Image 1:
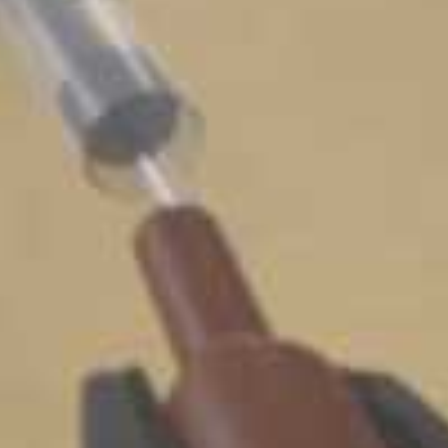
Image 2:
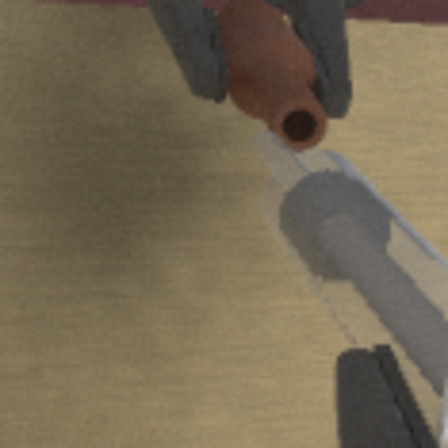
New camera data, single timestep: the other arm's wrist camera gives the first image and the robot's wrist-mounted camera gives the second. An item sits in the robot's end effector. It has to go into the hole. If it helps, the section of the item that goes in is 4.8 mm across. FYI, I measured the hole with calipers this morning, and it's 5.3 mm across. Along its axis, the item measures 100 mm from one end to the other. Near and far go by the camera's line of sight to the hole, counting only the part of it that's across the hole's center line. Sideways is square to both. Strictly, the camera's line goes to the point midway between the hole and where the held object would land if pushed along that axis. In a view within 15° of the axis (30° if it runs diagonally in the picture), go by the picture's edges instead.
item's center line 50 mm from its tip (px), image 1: (76, 42)

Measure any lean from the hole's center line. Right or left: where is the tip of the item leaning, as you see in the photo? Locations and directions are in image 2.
left

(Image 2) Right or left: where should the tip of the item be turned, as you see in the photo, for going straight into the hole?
right
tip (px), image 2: (265, 142)
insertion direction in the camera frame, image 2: [-0.04, -0.21, 0.98]
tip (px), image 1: (220, 266)
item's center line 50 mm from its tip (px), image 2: (382, 283)
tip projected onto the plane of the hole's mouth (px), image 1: (221, 268)
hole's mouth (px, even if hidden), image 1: (176, 239)
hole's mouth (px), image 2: (299, 125)

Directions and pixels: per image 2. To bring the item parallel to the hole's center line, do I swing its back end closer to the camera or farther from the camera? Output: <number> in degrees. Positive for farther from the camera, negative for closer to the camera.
-3

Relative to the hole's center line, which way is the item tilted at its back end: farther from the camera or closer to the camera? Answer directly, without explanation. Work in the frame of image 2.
farther
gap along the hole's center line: 0 mm
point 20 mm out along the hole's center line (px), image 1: (132, 139)
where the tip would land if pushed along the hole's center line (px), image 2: (264, 141)
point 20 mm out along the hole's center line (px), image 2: (327, 172)

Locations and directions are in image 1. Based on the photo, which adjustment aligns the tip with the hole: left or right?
left

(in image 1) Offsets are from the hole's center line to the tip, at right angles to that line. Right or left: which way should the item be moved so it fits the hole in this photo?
left
